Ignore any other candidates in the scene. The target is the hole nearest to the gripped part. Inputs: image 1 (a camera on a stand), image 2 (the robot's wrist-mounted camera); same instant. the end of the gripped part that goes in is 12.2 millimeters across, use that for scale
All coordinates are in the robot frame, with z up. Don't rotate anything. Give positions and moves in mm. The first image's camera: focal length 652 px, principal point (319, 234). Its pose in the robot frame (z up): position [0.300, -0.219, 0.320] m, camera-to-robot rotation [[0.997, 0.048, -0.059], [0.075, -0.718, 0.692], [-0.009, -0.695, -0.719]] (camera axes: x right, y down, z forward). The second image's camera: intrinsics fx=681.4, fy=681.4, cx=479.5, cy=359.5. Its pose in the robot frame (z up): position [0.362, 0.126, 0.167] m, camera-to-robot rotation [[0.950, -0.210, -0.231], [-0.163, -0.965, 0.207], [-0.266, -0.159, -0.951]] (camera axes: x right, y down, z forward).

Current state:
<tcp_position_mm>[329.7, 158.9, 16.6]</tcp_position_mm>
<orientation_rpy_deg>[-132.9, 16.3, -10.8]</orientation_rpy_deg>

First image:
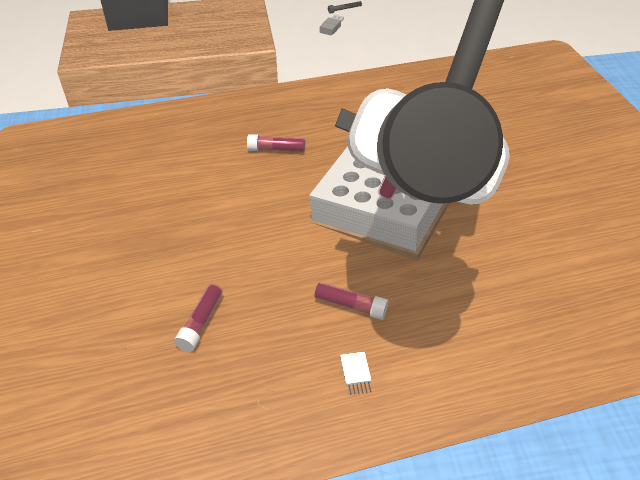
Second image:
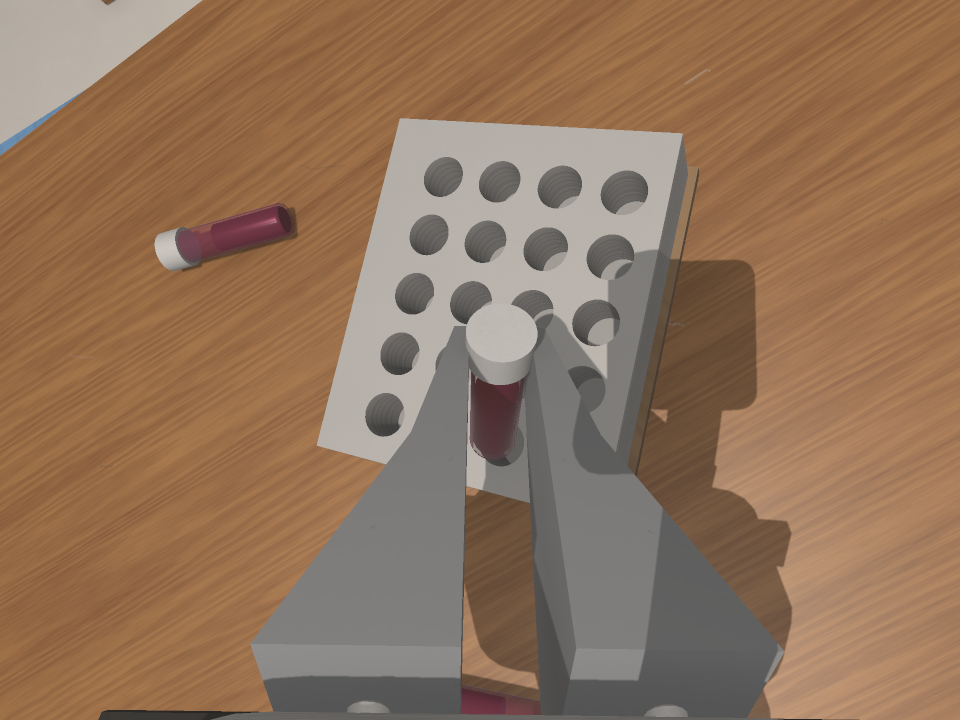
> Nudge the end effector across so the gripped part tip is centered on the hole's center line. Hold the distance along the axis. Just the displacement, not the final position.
[0.1, -0.2, 0.0]

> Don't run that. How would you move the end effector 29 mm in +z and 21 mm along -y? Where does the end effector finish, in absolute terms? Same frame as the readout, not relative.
[329.7, 137.9, 45.6]
